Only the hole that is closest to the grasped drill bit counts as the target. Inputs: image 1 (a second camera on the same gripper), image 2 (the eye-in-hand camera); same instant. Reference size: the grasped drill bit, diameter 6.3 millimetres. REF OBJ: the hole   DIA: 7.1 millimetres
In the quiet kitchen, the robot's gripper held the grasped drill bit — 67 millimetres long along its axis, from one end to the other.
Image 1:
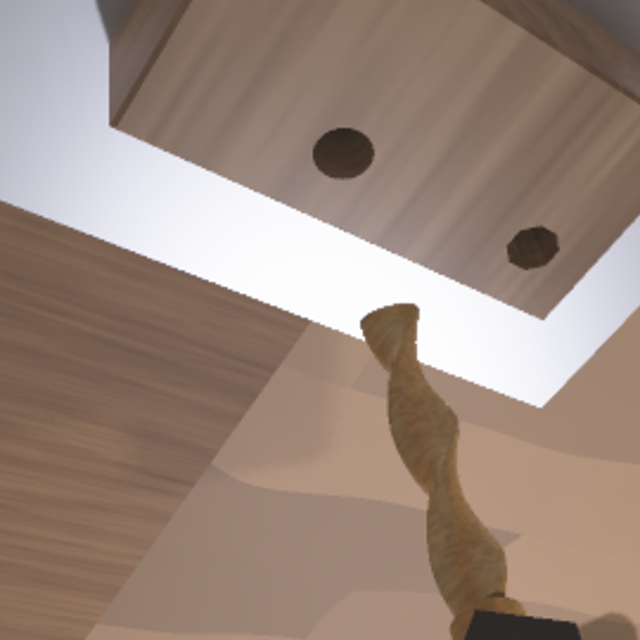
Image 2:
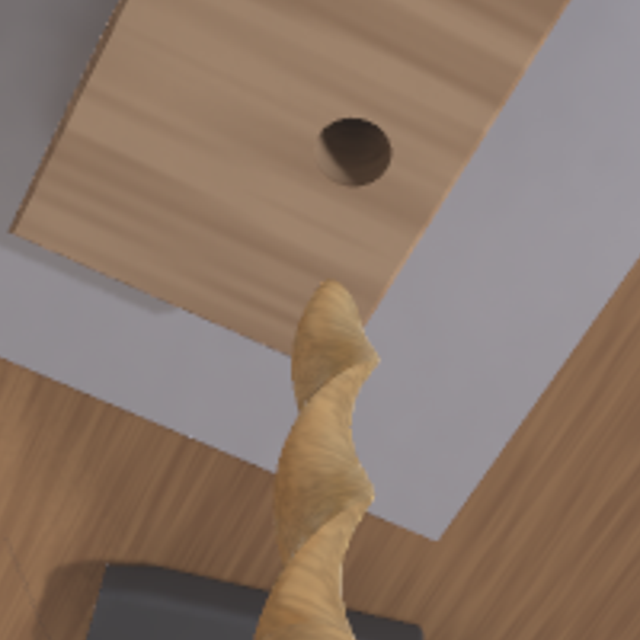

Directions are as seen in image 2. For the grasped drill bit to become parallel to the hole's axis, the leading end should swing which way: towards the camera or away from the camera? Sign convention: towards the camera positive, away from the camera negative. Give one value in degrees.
3
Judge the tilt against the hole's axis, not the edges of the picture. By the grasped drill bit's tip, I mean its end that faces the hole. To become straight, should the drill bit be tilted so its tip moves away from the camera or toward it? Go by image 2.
It should be tilted so its tip moves toward the camera.
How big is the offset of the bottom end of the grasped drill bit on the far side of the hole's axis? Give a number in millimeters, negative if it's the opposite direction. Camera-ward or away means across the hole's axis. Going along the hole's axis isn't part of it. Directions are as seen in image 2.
-1
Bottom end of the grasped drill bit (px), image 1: (388, 315)
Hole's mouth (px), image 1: (343, 154)
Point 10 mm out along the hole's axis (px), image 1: (355, 205)
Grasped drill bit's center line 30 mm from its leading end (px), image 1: (463, 546)
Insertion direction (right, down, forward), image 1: [-0.27, -0.73, 0.63]
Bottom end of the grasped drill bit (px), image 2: (339, 314)
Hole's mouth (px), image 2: (352, 152)
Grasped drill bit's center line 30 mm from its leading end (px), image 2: (317, 574)
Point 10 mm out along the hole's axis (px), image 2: (348, 205)
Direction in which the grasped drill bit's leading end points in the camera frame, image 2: [0.00, -0.40, 0.91]
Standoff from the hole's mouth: 29 mm
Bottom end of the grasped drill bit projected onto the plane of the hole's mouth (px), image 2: (353, 143)
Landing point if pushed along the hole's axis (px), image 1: (351, 154)
